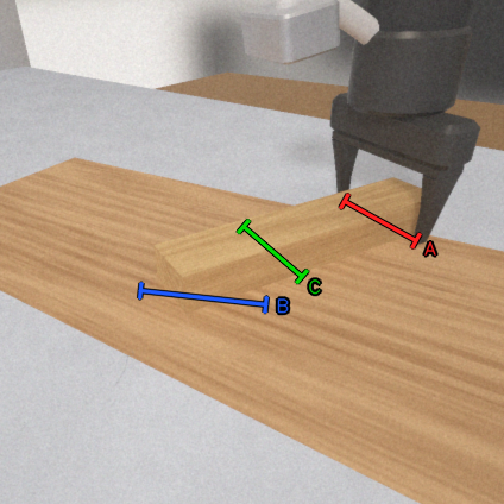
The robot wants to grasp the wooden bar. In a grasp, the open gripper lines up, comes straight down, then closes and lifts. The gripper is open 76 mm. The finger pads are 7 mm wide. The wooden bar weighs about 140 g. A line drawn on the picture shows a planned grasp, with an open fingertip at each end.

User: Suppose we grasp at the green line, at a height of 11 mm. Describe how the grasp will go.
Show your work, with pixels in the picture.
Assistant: Open fingertips: (243, 226) and (302, 276)
Way in: clear.
The fingers overlap it by 15 mm from their tips.
Width at the pads: 43 mm
Once gripped, the pads press on it head-on.
Weight: about 140 g
Center of mass: (304, 235), 29 mm horizontally from the middle of where it's gripped
The pads can hold that.
Answer: It's held firmly, and lifts cleanly.
